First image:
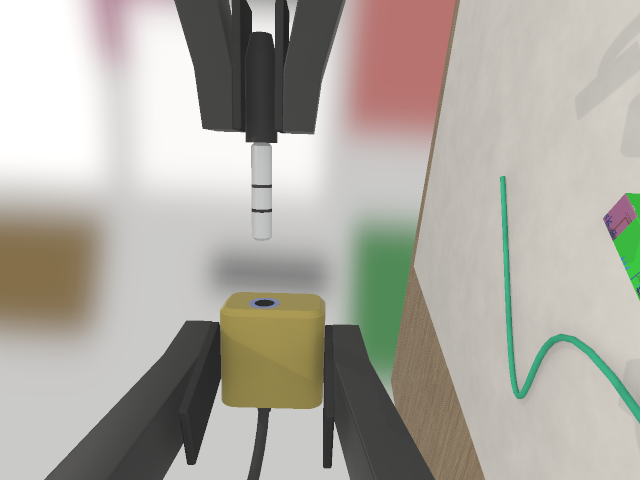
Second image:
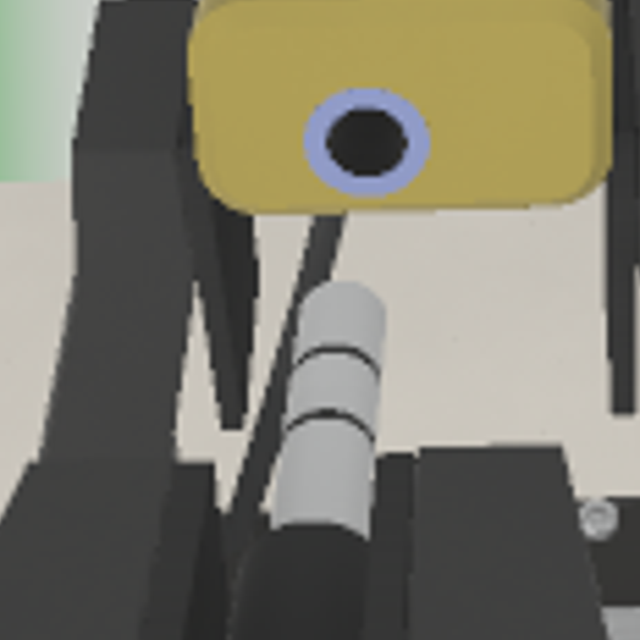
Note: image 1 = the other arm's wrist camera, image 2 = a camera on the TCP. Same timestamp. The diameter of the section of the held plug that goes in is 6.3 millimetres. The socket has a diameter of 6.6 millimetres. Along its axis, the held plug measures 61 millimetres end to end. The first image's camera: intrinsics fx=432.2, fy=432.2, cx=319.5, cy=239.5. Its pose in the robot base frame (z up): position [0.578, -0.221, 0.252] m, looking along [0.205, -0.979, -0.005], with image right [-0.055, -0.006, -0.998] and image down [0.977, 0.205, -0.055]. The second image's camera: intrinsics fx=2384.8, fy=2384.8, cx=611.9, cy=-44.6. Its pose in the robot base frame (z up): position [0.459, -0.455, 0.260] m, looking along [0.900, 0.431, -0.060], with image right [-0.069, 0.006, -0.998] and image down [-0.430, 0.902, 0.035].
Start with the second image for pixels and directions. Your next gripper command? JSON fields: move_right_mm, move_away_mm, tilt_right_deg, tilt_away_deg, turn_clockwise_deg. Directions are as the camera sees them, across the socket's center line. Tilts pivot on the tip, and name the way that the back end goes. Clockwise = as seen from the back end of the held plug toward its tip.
{"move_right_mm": 0.4, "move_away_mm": -1.6, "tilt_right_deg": 0, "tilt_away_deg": 0, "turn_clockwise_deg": 0}
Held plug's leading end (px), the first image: [261, 239]
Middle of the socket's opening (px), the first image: [264, 303]
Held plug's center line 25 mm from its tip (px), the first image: [261, 159]
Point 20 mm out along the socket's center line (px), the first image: [264, 244]
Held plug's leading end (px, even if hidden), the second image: [343, 309]
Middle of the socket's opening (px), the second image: [366, 142]
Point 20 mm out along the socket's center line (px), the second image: [353, 277]
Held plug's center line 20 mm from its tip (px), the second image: [324, 480]
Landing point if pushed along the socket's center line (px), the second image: [359, 158]
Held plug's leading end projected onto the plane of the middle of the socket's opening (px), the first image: [261, 304]
